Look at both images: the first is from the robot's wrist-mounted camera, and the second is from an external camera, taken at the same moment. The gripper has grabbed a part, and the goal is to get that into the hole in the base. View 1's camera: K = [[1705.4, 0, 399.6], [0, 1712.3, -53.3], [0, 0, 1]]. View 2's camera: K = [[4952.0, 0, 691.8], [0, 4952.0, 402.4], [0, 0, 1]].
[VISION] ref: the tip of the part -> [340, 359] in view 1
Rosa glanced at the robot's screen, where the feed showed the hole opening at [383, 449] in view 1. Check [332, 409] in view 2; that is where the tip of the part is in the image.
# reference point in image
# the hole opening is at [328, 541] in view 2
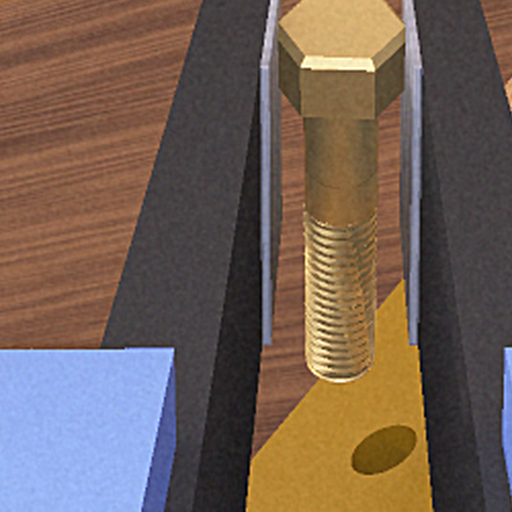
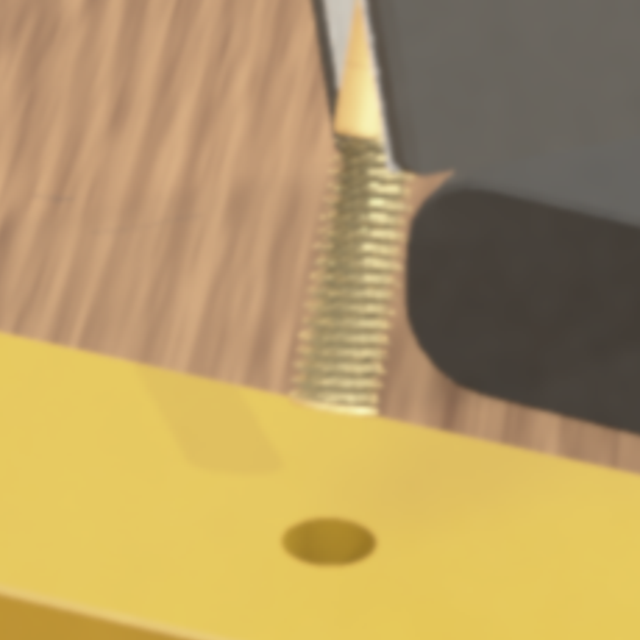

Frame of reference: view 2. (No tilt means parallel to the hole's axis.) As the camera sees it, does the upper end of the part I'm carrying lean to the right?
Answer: Yes
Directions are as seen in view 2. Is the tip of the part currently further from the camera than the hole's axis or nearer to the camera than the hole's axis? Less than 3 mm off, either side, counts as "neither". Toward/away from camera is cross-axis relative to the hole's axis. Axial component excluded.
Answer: neither
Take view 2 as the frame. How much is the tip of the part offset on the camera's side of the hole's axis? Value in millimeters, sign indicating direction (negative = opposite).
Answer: 0.0
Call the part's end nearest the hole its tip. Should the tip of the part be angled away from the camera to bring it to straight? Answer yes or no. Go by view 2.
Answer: yes
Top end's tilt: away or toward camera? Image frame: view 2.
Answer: away
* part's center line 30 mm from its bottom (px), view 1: [341, 79]
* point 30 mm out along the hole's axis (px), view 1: [245, 162]
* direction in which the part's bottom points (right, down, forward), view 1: [-0.02, 0.84, 0.55]
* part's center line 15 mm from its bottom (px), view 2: [371, 178]
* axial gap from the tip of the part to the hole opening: 9.9 mm
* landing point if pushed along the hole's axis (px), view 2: [328, 541]
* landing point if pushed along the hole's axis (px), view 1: [383, 449]
